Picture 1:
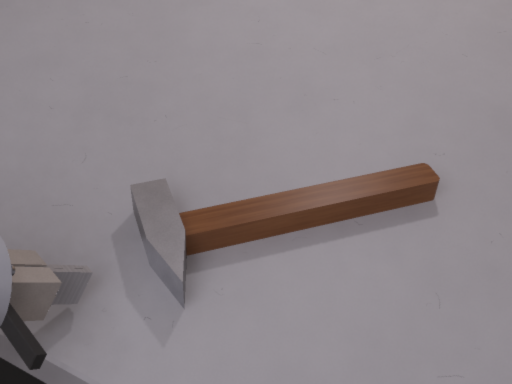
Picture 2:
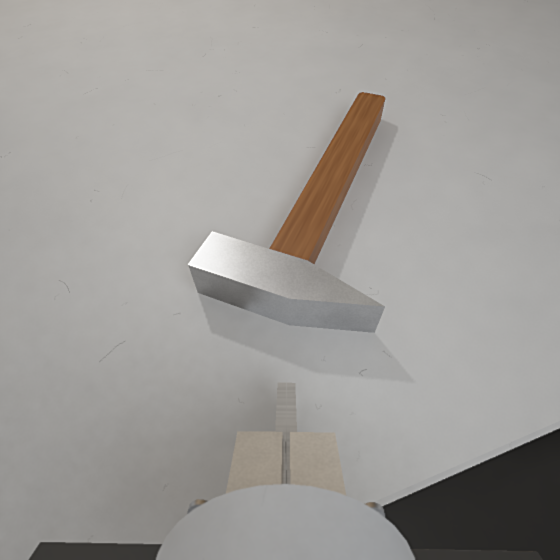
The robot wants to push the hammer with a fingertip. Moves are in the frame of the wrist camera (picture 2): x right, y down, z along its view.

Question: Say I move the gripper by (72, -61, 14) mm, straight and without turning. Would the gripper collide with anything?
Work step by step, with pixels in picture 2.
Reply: Path of the gripper's tip: (286, 405) to (459, 246)
Height above the table: 12 mm to 36 mm
Nothing is in the way.
Answer: No
